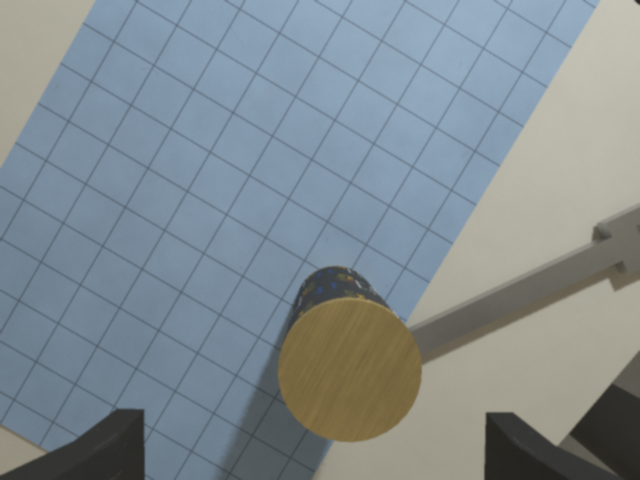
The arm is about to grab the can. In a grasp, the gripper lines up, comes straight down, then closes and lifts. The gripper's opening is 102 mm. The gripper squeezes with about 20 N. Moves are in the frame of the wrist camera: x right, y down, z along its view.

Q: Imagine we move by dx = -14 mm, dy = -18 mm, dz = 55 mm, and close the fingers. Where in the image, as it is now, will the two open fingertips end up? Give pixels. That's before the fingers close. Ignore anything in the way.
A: [162, 342] and [403, 345]

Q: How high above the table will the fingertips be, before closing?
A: 108 mm

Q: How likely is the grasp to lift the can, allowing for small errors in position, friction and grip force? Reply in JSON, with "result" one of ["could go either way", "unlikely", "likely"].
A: {"result": "could go either way"}

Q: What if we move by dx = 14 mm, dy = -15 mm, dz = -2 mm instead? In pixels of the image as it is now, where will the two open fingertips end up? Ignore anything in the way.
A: [187, 396] and [532, 400]

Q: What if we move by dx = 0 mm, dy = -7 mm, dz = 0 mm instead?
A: [144, 421] and [484, 425]

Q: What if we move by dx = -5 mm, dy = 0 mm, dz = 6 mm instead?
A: [136, 437] and [461, 440]

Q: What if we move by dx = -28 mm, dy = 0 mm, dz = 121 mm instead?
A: [178, 347] and [356, 349]

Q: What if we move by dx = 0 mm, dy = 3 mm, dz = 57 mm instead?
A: [197, 392] and [435, 394]
